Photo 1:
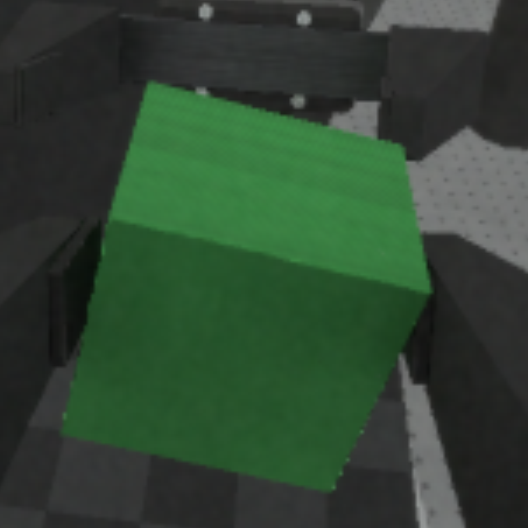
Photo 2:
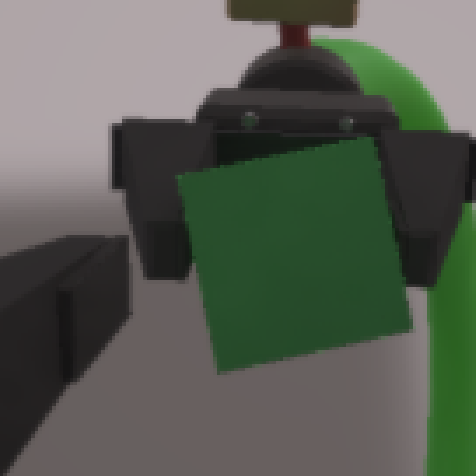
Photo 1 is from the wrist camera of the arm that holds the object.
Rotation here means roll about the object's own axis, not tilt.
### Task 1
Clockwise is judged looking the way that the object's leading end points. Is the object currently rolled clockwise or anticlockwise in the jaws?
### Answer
clockwise
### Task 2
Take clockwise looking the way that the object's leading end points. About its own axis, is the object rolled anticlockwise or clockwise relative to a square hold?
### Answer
clockwise
